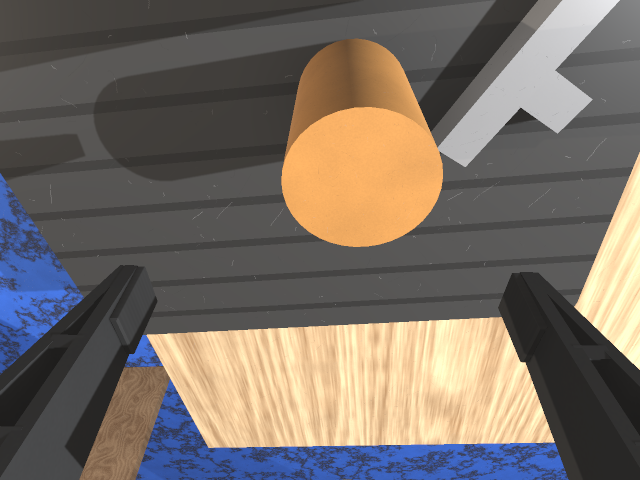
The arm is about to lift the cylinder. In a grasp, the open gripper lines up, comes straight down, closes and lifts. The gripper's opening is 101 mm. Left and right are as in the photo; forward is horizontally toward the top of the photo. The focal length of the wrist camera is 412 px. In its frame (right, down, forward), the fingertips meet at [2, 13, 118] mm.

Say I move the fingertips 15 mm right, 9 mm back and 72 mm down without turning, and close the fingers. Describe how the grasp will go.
It's held firmly, and lifts cleanly.

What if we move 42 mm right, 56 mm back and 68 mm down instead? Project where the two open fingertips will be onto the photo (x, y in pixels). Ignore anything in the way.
[310, 267] and [513, 271]
